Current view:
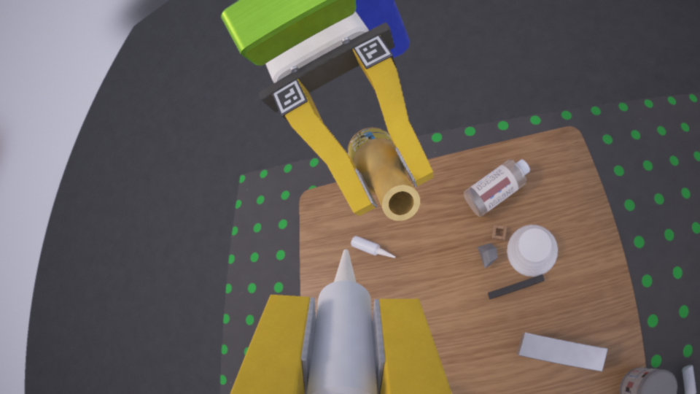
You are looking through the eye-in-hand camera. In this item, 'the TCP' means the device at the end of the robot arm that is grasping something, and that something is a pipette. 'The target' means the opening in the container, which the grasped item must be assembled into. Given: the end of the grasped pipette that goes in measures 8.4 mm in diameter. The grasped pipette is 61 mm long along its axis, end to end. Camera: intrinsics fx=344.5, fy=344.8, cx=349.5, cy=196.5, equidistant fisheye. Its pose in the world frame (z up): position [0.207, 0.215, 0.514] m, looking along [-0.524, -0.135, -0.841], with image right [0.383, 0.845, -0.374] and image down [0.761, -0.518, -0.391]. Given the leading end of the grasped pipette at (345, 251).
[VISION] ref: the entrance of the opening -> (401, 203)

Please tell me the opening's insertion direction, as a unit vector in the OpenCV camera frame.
[-0.09, -0.39, 0.92]
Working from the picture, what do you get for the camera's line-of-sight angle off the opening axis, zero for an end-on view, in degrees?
27.6°
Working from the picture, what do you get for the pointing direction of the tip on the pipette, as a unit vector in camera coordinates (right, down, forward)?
[0.00, -0.38, 0.92]
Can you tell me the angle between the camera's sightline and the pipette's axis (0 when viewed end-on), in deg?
31.5°
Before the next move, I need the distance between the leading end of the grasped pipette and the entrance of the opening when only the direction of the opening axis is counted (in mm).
34.4 mm
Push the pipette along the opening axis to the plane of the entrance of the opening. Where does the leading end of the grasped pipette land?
(339, 208)
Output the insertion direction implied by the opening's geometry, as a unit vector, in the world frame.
[-0.81, 0.00, -0.59]
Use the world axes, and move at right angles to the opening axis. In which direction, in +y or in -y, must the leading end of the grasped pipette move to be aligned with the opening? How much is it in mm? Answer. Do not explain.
+y, 23.3 mm
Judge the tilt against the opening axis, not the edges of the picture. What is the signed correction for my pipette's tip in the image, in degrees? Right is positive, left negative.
-5.0°
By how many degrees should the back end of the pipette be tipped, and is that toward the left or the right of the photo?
5.0°, toward the right.
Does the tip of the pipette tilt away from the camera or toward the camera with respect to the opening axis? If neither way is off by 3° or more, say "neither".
neither
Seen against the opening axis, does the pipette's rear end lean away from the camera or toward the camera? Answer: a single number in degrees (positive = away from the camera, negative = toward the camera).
-2.2
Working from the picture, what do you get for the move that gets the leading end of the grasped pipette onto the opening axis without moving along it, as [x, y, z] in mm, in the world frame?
[7.7, 23.3, -10.6]
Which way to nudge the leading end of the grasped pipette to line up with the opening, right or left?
Right
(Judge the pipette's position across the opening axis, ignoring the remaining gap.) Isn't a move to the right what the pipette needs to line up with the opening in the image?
Yes
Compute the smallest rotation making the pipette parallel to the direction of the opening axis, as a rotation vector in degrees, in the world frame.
[-3, 3, 4]
